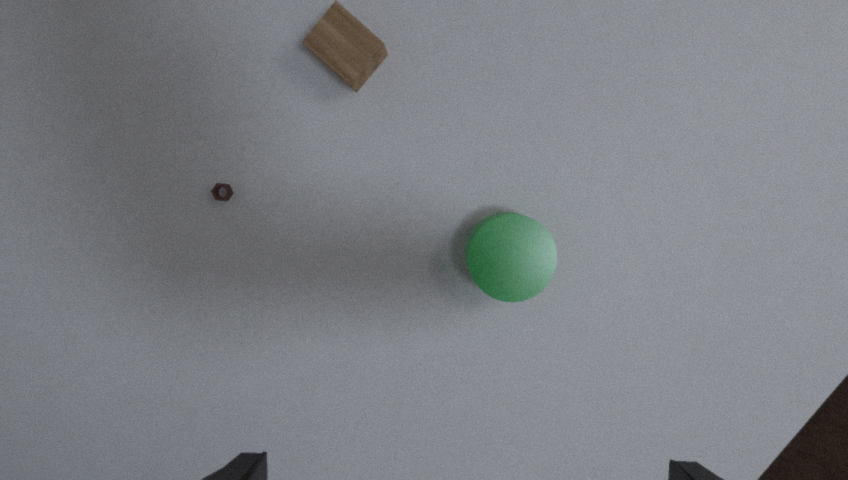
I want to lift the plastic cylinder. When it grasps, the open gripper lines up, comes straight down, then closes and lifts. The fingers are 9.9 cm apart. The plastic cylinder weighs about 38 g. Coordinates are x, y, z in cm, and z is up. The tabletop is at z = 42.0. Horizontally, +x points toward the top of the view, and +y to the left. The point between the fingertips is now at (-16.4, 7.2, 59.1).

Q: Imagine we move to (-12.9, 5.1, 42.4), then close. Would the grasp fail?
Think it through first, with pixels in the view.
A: Open fingertips: (396, 249) and (571, 252)
Their height above the table: 0.4 cm
Way in: clear.
The fingers overlap it by 2.0 cm from their tips.
Width at the pads: 4.6 cm
Once gripped, the pads press on it head-on.
Weight: about 38 g
Center of mass: (508, 255), 0.1 cm horizontally from the middle of where it's gripped
The pads can hold that.
Answer: No

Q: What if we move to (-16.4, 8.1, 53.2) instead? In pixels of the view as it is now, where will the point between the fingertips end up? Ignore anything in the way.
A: (430, 380)

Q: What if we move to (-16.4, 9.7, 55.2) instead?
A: (379, 403)

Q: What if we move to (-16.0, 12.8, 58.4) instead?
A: (249, 439)

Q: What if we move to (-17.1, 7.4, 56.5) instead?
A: (453, 445)

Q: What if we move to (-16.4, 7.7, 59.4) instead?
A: (445, 475)

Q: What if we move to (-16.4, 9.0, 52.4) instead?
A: (406, 372)
